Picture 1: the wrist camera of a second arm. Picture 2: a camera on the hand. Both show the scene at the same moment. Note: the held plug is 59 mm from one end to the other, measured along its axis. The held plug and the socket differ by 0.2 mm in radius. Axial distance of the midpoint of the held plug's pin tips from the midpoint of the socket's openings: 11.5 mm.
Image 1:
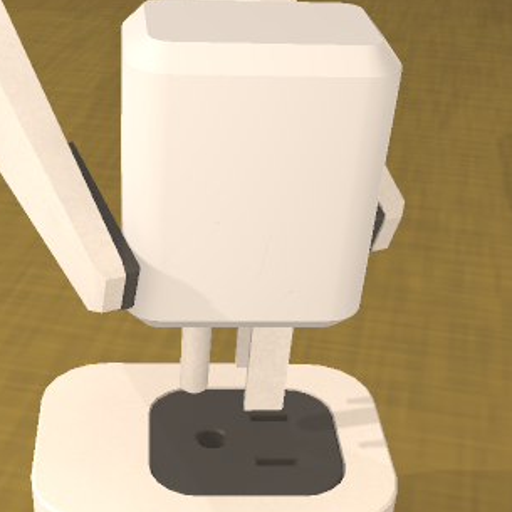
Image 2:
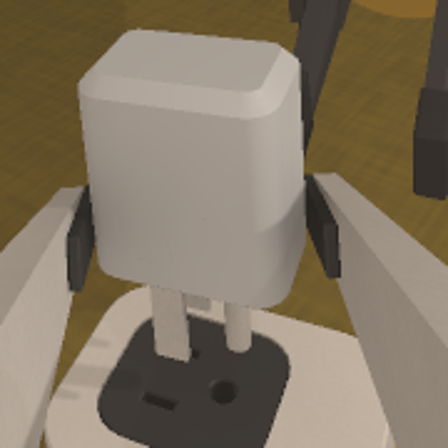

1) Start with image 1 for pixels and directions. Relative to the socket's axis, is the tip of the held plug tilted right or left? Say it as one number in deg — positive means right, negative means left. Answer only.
-1.1

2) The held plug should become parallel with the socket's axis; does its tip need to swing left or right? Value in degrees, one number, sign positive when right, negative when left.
1.1

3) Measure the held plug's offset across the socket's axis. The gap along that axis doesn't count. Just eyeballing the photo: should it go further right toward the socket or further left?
It should go further right.

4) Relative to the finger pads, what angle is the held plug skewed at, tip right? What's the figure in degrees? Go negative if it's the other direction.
-1.0

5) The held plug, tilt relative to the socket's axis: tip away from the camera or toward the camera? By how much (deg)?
Away, 0.8 degrees

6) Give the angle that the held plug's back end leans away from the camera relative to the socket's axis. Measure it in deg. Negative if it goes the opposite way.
-0.8
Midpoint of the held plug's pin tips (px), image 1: (227,386)
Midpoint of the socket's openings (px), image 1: (244,438)
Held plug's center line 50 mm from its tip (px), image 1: (253,90)
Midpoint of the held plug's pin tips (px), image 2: (210,337)
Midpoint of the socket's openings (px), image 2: (195,381)
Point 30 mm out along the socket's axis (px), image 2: (185,255)
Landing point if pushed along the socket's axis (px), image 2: (213,384)
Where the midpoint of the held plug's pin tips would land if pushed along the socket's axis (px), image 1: (224,440)
